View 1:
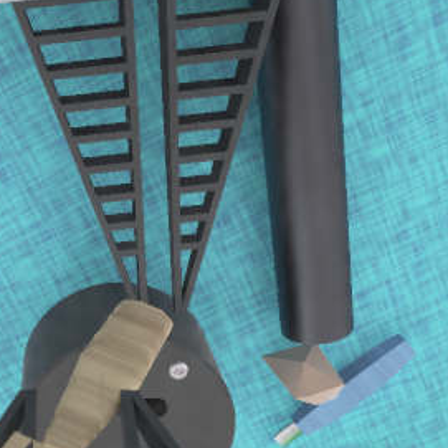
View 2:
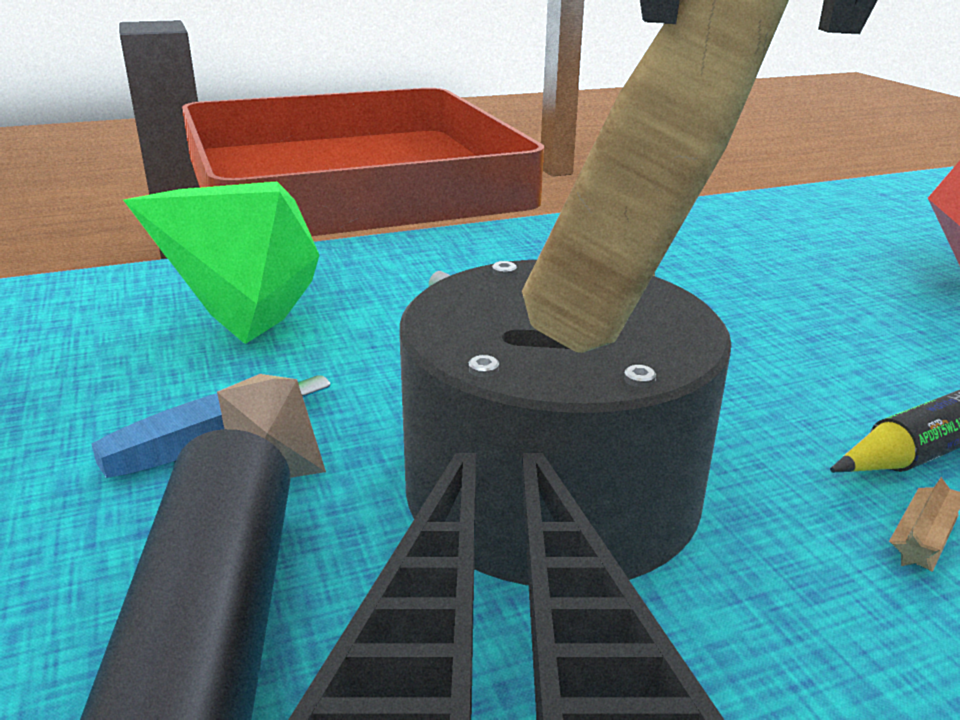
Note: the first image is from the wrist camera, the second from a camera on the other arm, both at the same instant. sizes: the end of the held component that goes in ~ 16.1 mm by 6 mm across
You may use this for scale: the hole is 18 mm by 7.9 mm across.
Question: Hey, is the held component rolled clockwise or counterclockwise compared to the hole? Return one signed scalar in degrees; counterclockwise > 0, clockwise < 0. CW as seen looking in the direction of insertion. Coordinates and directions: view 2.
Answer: -15
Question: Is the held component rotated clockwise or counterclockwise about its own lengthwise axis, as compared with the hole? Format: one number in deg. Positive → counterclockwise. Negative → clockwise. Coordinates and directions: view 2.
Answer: -15
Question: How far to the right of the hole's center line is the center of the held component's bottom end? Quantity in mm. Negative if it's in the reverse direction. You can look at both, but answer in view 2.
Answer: 2.7
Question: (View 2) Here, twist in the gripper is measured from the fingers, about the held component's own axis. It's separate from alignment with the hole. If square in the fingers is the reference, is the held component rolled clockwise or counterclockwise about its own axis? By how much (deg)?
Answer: Clockwise, 15 deg
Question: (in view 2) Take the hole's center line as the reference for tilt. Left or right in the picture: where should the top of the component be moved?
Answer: Left
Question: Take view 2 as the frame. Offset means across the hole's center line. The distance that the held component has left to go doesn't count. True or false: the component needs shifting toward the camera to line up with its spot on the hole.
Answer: False
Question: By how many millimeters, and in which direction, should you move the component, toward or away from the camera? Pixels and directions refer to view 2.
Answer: 48.4 mm away from the camera
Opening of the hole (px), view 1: (141, 408)
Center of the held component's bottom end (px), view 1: (148, 311)
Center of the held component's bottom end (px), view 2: (557, 335)
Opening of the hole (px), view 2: (542, 338)
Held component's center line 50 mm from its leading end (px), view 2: (728, 14)
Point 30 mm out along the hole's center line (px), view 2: (549, 207)
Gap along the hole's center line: 25.8 mm
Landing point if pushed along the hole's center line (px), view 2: (548, 471)
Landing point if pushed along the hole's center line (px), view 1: (138, 276)
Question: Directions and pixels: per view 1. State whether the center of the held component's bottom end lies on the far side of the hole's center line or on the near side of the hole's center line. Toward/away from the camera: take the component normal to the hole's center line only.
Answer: Near side
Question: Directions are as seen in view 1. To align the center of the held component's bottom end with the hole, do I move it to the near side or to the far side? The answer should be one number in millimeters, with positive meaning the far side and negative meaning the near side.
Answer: 47.5
